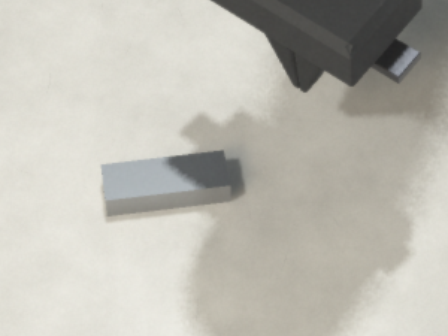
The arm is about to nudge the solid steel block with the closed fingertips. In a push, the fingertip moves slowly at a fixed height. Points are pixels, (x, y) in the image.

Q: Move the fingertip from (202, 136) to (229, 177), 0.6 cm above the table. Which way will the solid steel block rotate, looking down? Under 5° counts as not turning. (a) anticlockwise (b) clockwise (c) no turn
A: b
